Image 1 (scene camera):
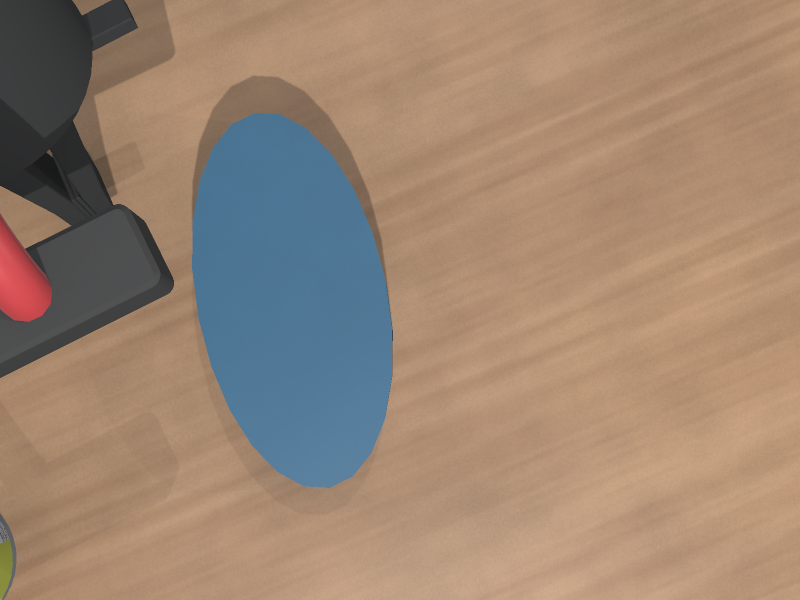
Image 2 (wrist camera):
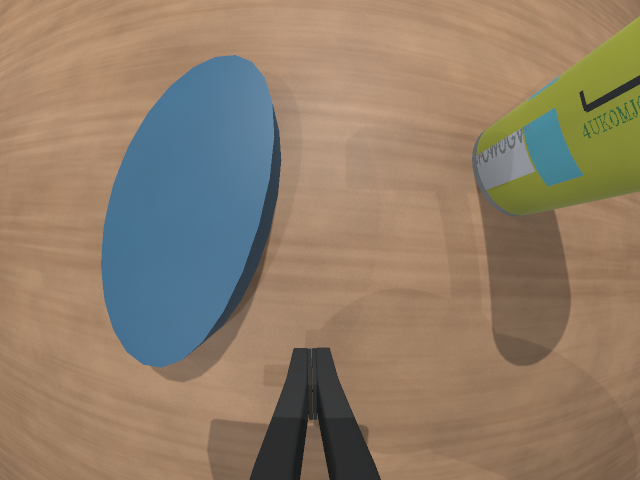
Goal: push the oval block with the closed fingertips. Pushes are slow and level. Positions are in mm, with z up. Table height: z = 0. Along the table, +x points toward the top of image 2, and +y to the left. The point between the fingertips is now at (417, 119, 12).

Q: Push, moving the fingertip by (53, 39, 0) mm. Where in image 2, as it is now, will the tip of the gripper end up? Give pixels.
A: (220, 243)

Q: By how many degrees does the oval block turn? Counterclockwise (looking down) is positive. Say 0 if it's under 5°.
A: 0

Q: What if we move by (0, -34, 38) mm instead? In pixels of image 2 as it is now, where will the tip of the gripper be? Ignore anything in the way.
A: (416, 400)

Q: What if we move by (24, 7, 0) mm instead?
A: (295, 312)

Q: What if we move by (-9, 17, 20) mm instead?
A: (268, 405)

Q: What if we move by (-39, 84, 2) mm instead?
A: (147, 424)

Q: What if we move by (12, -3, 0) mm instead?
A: (318, 340)
